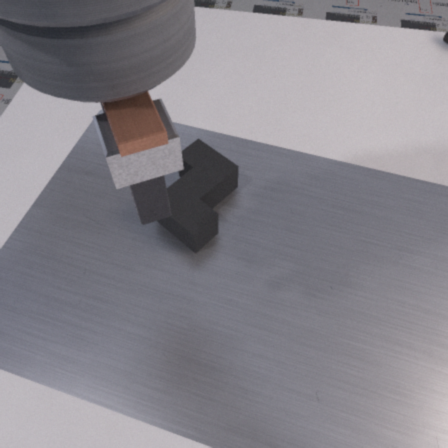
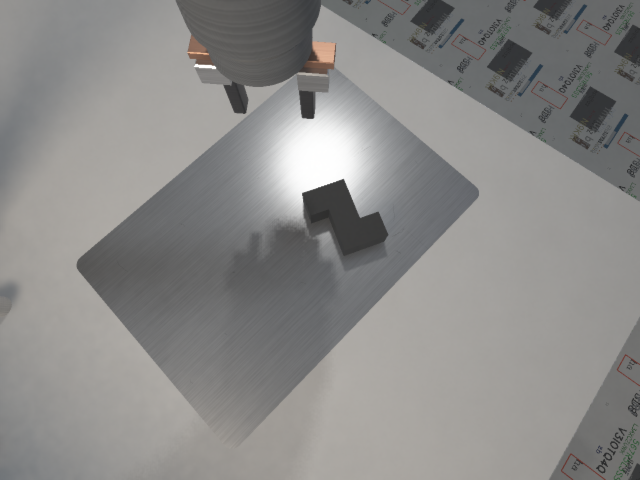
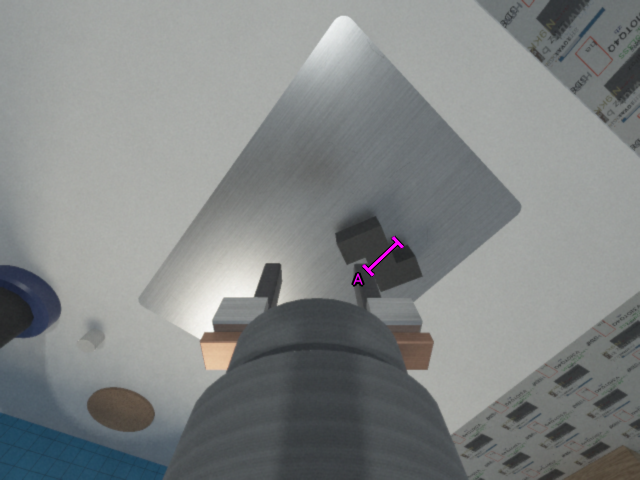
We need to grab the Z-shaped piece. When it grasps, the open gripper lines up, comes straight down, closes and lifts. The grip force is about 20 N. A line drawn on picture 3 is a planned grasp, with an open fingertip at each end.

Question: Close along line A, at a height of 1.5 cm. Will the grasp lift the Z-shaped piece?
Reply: Yes.
